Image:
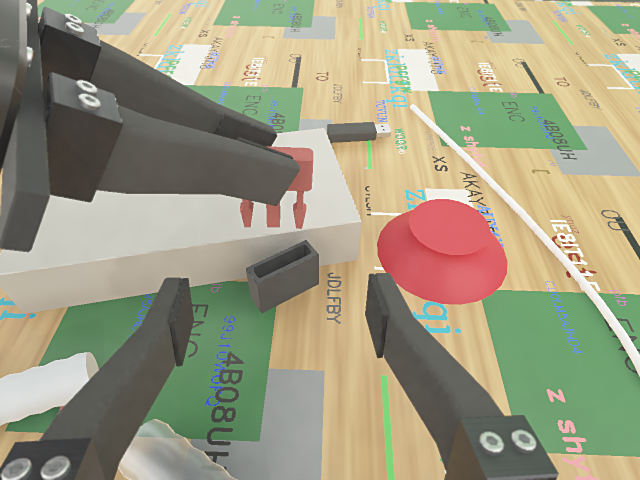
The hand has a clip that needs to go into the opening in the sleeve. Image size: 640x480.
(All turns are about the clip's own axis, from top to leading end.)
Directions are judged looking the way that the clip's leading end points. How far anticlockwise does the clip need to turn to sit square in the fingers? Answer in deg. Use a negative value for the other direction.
23
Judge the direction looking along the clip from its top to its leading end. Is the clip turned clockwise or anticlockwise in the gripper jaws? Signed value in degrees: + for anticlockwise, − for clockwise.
-23
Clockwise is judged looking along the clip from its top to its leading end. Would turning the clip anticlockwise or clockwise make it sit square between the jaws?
anticlockwise
